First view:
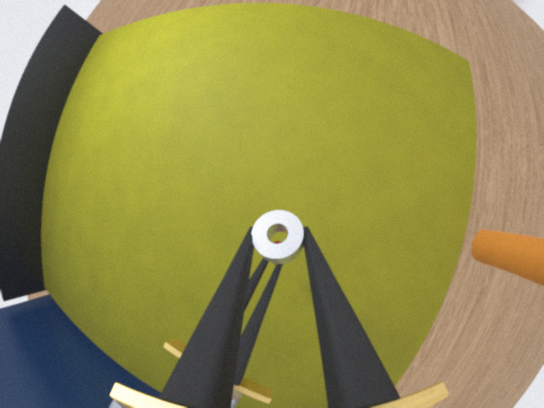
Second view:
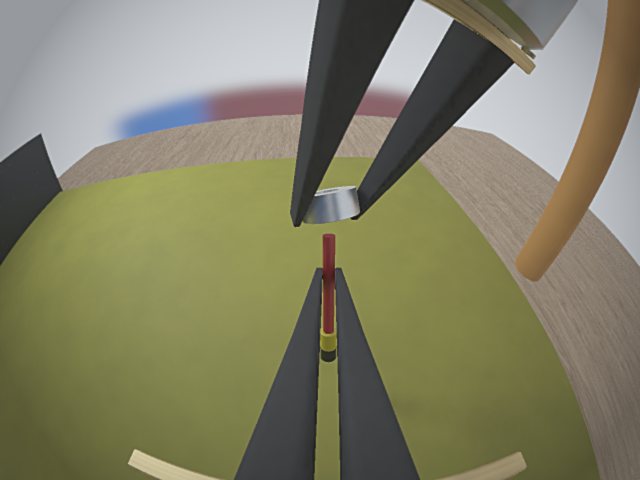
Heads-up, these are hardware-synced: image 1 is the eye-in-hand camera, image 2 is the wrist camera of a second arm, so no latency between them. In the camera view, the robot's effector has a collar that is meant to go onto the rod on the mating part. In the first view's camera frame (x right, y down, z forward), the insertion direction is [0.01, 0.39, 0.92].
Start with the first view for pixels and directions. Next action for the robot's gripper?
Tilt the collar's rear end 8° right and 7° down in the image, pivoting on its leading end. Then guide it straight on.
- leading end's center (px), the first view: (280, 241)
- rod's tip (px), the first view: (277, 245)
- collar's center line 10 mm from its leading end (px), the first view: (278, 235)
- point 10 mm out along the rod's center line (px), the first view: (277, 242)
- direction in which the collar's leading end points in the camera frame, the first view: [0.15, 0.50, 0.85]
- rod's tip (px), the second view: (328, 235)
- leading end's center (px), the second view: (331, 216)
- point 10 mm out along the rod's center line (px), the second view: (329, 217)
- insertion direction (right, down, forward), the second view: [0.00, 0.95, 0.32]
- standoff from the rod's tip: 10 mm
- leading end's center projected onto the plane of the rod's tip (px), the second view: (331, 234)
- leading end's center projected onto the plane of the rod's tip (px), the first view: (280, 244)

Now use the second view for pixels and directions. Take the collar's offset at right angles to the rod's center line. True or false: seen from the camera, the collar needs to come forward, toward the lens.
True

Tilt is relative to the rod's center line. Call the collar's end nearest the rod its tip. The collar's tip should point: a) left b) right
a

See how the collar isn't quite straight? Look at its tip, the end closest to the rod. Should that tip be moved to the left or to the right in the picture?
Left
